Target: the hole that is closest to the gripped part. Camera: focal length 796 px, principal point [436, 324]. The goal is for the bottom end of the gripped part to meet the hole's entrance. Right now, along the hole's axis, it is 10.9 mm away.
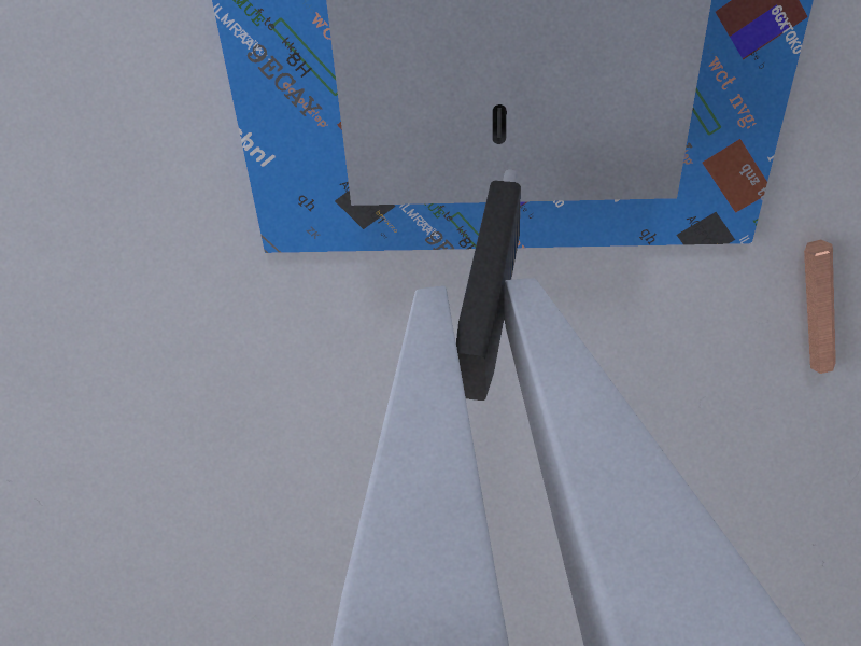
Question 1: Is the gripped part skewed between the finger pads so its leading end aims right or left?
right
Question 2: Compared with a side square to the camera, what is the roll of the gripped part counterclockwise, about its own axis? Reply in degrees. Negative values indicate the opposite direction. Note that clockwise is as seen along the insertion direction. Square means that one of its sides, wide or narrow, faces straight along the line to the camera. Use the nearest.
8
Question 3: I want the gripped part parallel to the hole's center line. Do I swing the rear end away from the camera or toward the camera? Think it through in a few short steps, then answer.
Leading end at [510, 184]
30 mm back along its center line: [487, 299]
If it were straight, that would be at [519, 272]
The difference has a component of 27.2 px away from the camera
At about 4.67 px/mm, that's 27.2 / 4.67 = 5.8 mm
Its rear end leans asin(5.8 / 30) = 11° that way, so its leading end points toward the camera
Answer: toward
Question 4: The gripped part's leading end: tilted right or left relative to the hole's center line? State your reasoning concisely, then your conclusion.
Leading end at [510, 184]
30 mm back along its center line: [487, 299]
If it were straight, that would be at [519, 272]
The difference has a component of 35.2 px left
At about 5.82 px/mm, that's 35.2 / 5.82 = 6.0 mm
Its rear end leans asin(6.0 / 30) = 12° that way, so its leading end points right
Answer: right
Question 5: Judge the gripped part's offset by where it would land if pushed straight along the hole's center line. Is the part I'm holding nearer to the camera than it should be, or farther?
It's farther than it should be.
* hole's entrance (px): [499, 124]
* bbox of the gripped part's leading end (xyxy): [504, 168, 517, 200]
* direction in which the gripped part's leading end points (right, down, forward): [0.19, -0.77, 0.60]
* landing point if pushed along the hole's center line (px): [508, 159]
